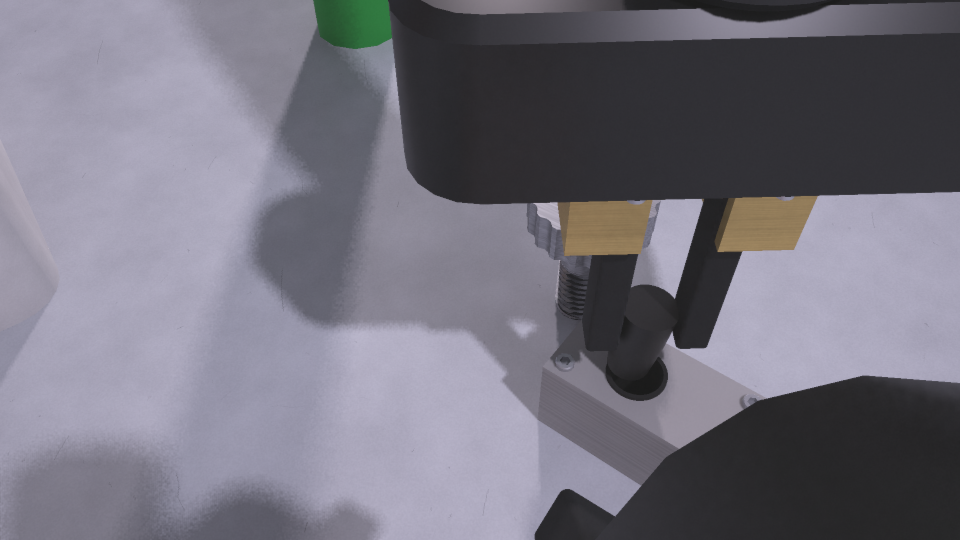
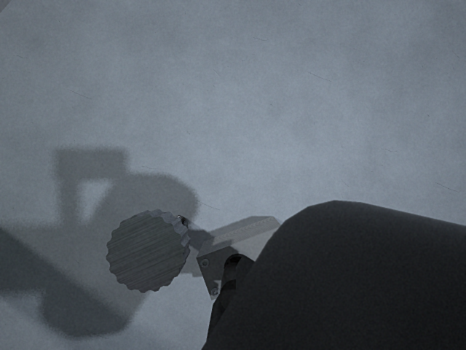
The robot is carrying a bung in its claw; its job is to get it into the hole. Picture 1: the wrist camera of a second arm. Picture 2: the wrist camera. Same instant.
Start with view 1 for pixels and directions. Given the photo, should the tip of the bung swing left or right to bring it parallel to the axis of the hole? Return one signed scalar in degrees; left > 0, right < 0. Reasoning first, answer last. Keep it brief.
Tip at (628, 362)
30 mm back along its center line: (649, 308)
If it were straight, that would be at (641, 308)
The difference has a component of 8.2 px right
At about 3.3 px/mm, that's 8.2 / 3.3 = 2.5 mm
Its rear end leans asin(2.5 / 30) = 5° that way, so its tip points left
So: -5
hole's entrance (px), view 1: (636, 372)
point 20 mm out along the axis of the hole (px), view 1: (645, 338)
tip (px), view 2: (233, 272)
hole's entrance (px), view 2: (238, 268)
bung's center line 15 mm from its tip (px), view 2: (234, 282)
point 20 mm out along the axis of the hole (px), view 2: (238, 283)
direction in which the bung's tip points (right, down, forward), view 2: [-0.05, 0.07, 1.00]
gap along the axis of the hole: 3.2 mm
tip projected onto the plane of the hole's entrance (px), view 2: (233, 270)
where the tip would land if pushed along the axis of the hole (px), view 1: (626, 367)
